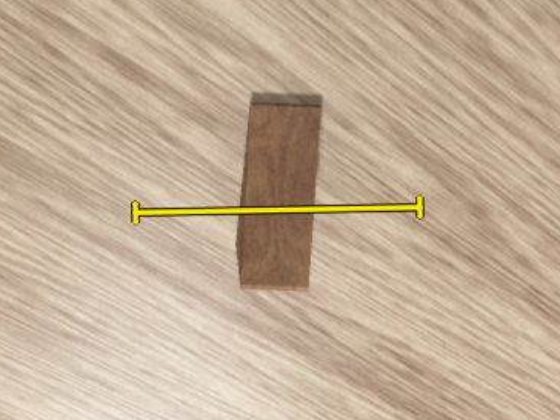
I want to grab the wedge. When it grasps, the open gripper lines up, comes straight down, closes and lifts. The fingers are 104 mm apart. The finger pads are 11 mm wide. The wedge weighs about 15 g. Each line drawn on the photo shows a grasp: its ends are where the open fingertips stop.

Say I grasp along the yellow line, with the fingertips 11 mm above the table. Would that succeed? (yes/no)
yes
